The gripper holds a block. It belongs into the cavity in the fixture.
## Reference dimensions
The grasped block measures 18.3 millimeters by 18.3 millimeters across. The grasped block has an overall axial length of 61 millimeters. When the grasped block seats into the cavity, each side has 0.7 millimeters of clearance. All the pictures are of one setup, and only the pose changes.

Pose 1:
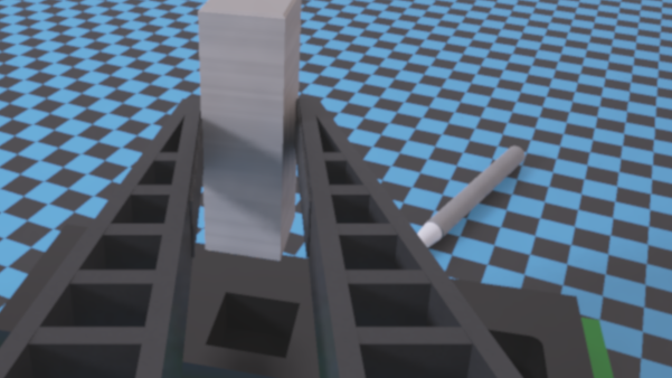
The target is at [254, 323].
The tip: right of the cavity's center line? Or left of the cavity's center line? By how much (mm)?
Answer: Left, 0.7 mm
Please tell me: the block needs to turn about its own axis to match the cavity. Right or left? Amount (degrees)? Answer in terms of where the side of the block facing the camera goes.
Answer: Right, 1°
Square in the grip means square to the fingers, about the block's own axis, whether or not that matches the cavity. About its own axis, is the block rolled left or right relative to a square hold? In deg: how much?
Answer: Left, 14°
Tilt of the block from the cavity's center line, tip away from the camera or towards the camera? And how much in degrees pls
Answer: 0°
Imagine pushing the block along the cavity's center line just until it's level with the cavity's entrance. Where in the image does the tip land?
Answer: [251, 301]

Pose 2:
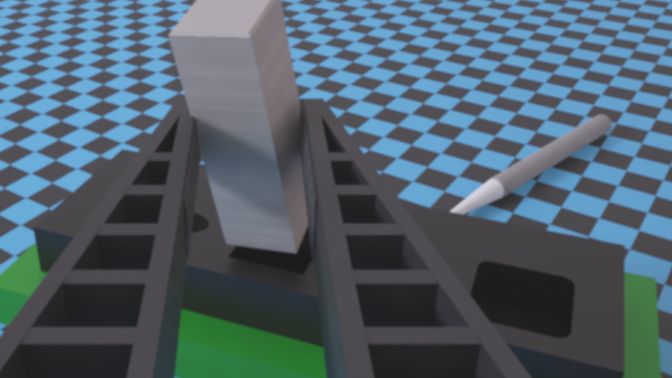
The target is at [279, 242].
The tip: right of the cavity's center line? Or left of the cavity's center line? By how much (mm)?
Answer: Left, 1.6 mm
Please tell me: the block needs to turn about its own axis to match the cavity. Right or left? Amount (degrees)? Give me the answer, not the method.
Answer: Left, 2°
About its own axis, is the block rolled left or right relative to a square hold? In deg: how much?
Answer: Left, 20°
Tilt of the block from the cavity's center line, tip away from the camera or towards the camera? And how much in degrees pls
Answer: Away, 9°
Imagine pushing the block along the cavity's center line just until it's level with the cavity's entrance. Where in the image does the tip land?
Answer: [273, 240]

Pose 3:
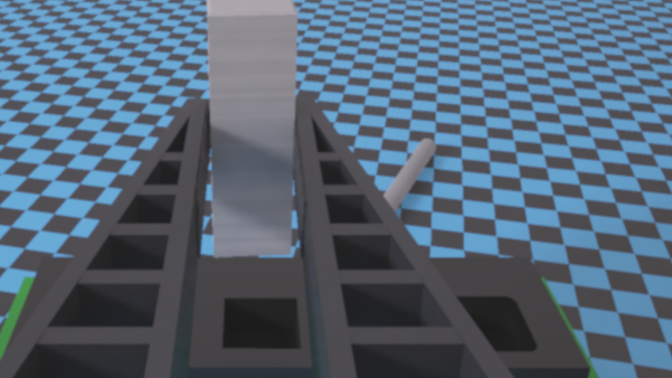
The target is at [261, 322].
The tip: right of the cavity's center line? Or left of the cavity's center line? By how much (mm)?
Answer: Left, 2.9 mm
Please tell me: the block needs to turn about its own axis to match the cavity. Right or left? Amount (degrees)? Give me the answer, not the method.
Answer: Left, 4°
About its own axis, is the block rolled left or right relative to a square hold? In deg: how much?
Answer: Right, 4°
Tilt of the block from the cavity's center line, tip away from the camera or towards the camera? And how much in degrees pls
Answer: Away, 2°
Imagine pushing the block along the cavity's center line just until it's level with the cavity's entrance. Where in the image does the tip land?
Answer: [249, 323]

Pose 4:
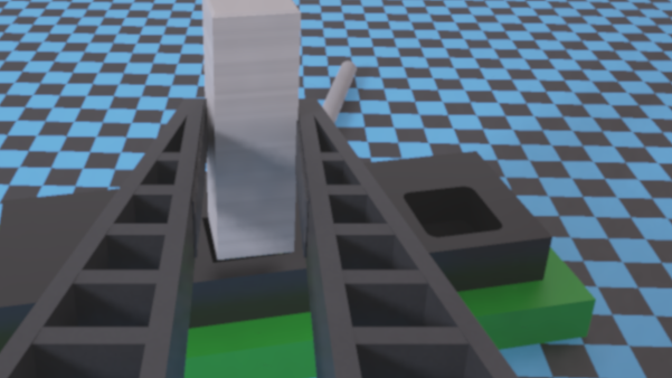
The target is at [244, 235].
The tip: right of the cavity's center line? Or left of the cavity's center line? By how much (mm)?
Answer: Right, 1.4 mm
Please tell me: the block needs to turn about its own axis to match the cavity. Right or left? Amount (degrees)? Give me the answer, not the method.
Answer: Right, 1°
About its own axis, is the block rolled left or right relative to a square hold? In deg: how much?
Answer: Right, 10°
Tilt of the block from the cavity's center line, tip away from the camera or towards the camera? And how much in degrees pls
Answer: Towards, 1°
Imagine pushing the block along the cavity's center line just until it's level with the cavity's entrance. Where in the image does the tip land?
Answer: [249, 262]

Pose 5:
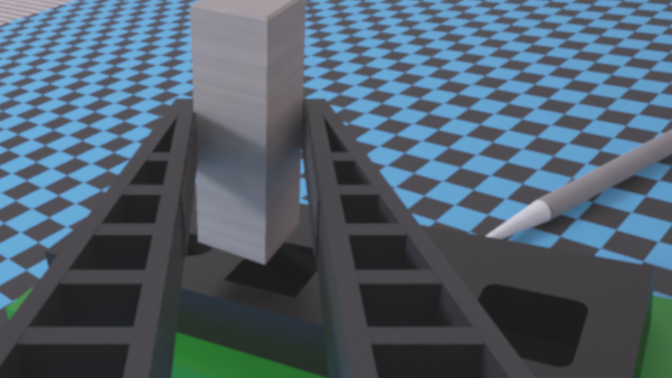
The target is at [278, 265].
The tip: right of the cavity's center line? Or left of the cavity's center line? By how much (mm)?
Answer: Left, 6.0 mm
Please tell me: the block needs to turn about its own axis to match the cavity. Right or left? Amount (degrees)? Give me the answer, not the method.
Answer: Left, 2°
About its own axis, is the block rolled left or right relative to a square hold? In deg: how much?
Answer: Left, 29°
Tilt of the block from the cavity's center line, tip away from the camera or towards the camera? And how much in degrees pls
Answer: Away, 5°
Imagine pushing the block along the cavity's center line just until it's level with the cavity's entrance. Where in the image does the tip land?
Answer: [253, 259]

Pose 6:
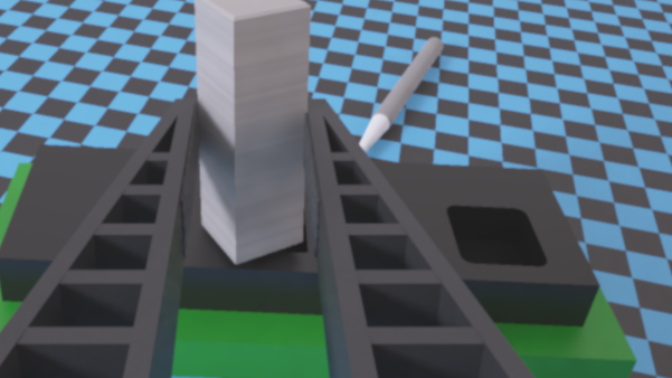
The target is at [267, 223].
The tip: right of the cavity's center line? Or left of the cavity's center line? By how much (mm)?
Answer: Left, 3.7 mm
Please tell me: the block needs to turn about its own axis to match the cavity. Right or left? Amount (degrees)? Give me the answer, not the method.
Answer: Left, 29°
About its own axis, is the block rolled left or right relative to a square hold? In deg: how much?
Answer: Right, 29°
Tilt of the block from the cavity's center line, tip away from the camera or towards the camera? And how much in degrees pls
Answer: Towards, 6°
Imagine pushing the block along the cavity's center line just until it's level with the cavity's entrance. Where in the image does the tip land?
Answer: [251, 238]

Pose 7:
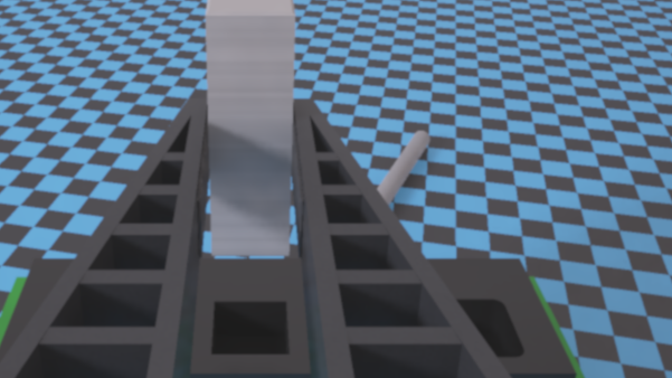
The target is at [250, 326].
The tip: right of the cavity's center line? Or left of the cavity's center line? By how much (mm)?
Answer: 0.0 mm
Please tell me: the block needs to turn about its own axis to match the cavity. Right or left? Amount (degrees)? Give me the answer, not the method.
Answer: 0°
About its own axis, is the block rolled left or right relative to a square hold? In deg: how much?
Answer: 0°
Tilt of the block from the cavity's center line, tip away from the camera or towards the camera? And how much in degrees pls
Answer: 0°
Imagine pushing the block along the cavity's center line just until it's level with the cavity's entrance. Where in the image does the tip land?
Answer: [250, 326]

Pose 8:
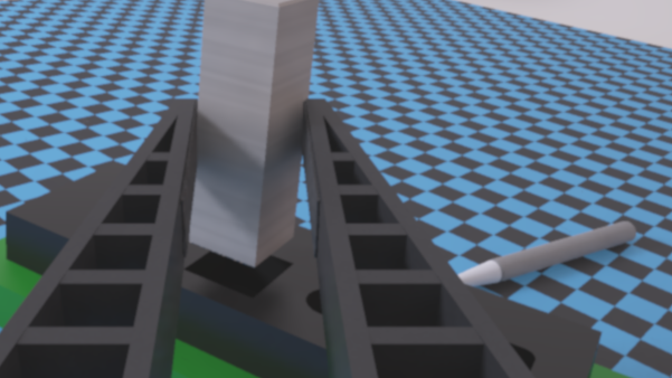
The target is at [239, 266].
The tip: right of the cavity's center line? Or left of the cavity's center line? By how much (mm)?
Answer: Right, 0.1 mm
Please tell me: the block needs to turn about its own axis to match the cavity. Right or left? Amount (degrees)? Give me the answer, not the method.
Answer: 0°
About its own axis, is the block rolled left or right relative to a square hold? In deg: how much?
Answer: Left, 32°
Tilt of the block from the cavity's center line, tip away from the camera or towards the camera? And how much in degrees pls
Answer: 0°
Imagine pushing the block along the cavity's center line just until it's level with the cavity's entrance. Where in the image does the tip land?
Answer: [239, 267]
